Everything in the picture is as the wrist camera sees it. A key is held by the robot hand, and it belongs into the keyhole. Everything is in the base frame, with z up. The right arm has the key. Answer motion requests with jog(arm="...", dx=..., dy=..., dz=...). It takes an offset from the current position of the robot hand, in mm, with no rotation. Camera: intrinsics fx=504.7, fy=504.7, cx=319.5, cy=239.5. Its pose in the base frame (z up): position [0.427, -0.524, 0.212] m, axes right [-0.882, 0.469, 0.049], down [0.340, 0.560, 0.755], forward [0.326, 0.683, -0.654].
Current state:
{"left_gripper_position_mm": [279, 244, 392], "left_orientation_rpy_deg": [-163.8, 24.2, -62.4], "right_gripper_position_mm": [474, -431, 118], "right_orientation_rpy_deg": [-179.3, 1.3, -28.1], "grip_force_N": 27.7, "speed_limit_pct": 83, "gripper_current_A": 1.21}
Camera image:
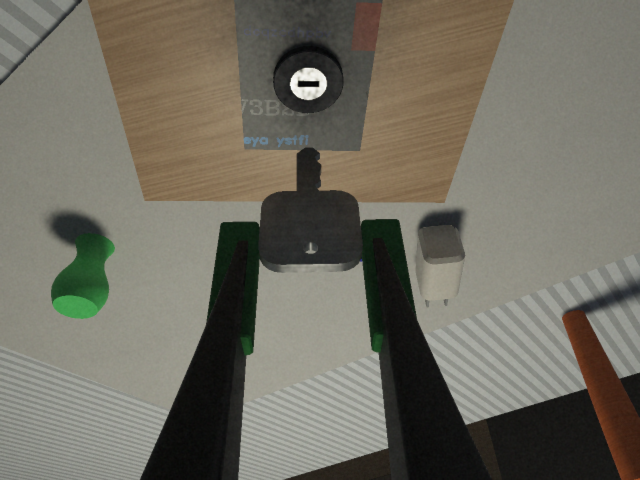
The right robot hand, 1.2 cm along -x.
jog(arm="right", dx=-12, dy=0, dz=0)
